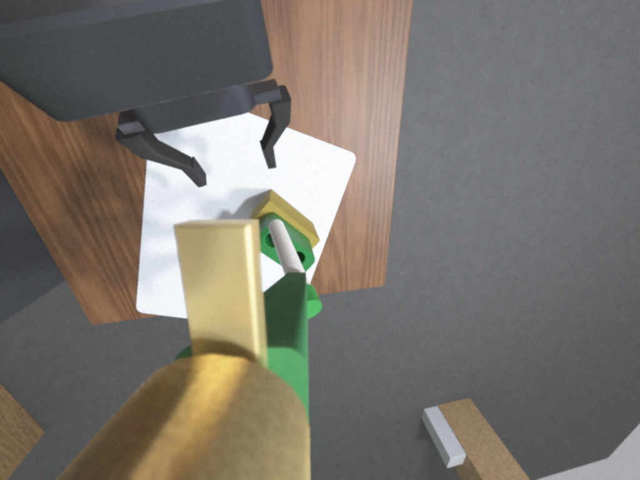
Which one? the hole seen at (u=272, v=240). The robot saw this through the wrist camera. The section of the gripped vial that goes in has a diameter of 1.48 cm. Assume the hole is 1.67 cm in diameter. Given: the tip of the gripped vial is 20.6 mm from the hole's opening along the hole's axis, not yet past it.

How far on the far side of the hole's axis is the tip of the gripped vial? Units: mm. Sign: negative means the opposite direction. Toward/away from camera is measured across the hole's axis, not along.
-25

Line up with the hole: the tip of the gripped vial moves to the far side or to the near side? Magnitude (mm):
25 mm to the far side

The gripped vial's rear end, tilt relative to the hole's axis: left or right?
right

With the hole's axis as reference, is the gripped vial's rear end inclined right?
yes

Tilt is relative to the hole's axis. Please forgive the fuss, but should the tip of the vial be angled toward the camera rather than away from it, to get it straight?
No

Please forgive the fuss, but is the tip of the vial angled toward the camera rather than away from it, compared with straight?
Yes

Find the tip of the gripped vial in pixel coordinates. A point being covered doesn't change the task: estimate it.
(275, 225)

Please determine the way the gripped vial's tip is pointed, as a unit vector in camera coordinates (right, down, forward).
[-0.36, -0.55, 0.75]

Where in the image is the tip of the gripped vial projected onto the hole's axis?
(272, 248)

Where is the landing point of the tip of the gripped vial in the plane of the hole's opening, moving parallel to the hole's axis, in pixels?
(276, 218)
